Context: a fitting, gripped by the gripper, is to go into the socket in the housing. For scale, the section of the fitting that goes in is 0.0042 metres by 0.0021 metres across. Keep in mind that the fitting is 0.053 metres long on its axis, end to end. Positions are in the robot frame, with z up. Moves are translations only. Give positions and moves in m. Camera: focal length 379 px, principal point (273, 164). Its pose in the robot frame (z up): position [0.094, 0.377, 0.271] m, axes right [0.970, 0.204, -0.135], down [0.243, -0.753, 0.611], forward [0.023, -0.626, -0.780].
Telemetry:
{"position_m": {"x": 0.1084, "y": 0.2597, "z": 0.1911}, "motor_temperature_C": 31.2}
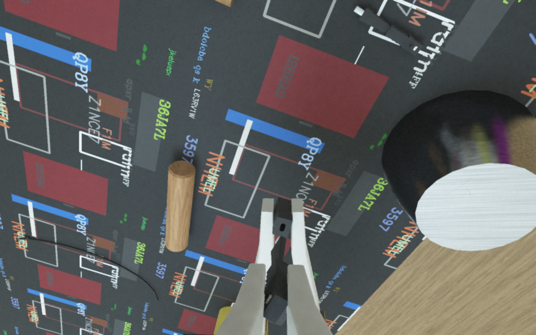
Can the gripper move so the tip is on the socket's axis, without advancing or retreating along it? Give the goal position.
{"x": 0.1101, "y": 0.2601, "z": 0.1909}
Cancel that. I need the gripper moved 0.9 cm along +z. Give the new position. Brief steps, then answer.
Now at {"x": 0.1084, "y": 0.2597, "z": 0.1911}
Move by {"x": 0.0000, "y": 0.0000, "z": 0.0090}
x: 0.1084 + 0.0000 = 0.1084
y: 0.2597 + 0.0000 = 0.2597
z: 0.1911 + 0.0090 = 0.2001
So: {"x": 0.1084, "y": 0.2597, "z": 0.2001}
